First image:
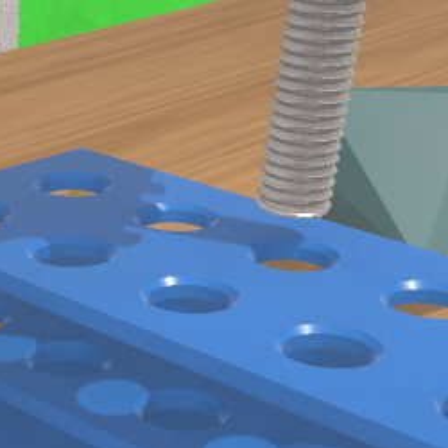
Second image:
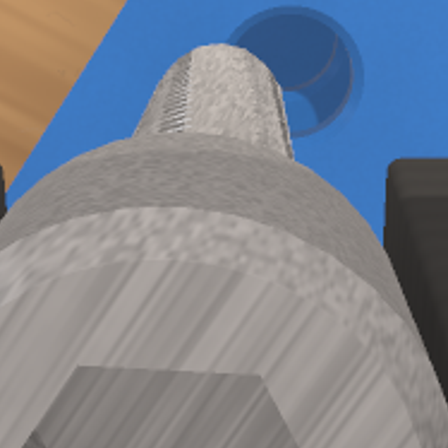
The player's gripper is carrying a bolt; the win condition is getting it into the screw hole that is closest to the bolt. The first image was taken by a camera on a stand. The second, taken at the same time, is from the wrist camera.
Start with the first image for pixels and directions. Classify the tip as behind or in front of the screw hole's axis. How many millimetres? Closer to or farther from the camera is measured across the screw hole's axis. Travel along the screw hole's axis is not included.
9.1 mm behind
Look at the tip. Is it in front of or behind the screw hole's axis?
Behind
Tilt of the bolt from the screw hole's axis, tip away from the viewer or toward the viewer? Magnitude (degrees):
1° away
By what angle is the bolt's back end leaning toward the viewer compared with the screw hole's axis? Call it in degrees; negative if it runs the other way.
1
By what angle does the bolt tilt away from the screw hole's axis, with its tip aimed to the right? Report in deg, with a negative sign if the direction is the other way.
-3
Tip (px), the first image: x=292, y=207
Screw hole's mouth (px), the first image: x=293, y=254
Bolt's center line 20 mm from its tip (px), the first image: x=307, y=115
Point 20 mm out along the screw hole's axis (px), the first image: x=303, y=162
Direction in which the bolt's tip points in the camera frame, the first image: [-0.04, 0.87, 0.48]
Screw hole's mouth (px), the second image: x=289, y=79
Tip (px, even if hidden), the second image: x=219, y=106
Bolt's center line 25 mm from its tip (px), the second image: x=211, y=158
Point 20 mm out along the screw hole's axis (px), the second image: x=296, y=122
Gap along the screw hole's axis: 7.4 mm
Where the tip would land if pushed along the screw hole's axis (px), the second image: x=221, y=91
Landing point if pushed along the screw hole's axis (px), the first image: x=288, y=239
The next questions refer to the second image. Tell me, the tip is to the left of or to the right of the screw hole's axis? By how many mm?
9.0 mm left
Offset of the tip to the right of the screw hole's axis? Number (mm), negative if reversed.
-9.0
